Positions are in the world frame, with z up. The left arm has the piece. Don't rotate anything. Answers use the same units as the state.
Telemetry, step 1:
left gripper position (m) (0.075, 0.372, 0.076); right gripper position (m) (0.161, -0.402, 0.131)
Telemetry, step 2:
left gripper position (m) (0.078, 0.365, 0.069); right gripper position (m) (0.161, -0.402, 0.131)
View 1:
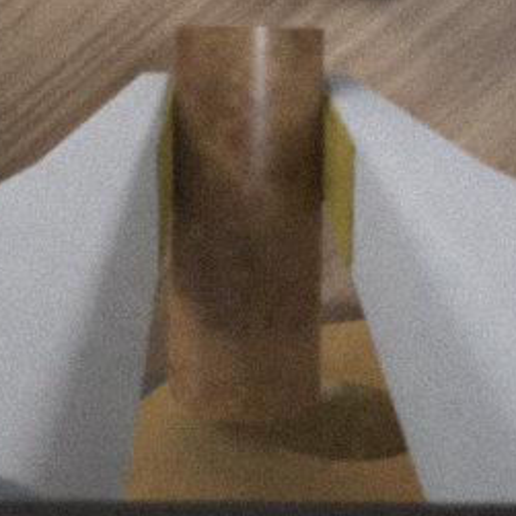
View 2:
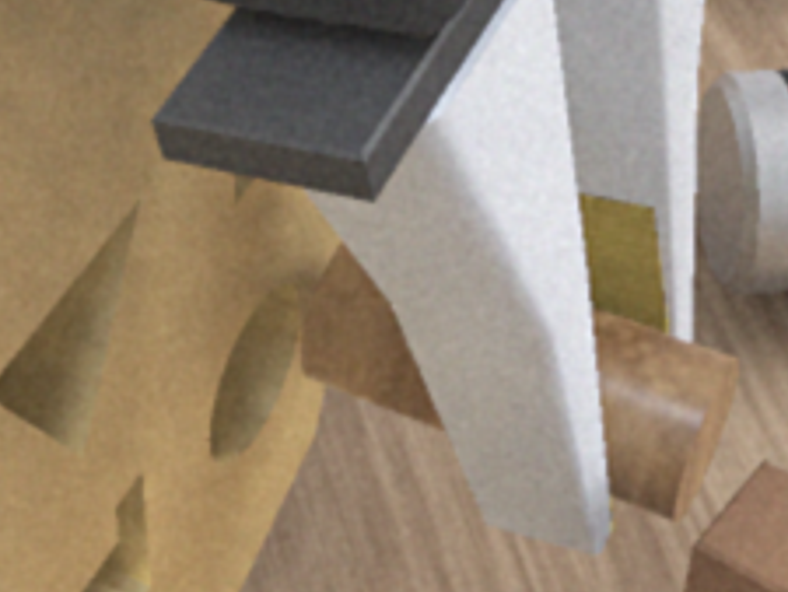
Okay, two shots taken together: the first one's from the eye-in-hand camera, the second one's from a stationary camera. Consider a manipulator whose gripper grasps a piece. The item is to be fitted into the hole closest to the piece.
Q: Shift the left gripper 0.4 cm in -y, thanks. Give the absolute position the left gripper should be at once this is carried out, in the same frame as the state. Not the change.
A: (0.078, 0.361, 0.069)
